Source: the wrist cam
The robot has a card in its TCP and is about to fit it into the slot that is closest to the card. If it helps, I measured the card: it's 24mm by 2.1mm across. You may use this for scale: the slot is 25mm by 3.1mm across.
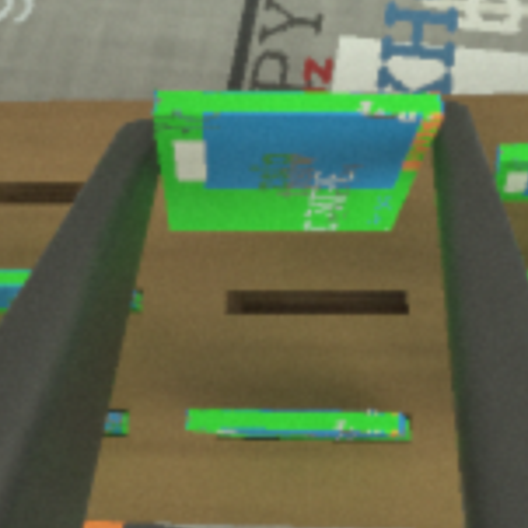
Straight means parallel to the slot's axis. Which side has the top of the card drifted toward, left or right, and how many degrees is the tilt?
Right, 11°

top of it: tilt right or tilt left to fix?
left

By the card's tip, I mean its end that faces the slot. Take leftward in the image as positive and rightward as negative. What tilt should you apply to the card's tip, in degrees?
-11°

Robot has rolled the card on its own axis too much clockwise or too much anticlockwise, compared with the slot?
anticlockwise

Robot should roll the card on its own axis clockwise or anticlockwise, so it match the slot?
clockwise

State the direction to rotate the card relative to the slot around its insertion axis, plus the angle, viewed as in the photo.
clockwise, 3°

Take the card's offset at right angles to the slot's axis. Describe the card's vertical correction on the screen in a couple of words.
Move it down

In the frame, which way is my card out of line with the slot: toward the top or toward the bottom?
top

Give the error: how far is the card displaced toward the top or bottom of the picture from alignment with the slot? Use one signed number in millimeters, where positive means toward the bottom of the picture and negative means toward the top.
-4 mm

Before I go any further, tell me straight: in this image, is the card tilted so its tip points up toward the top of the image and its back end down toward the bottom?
No
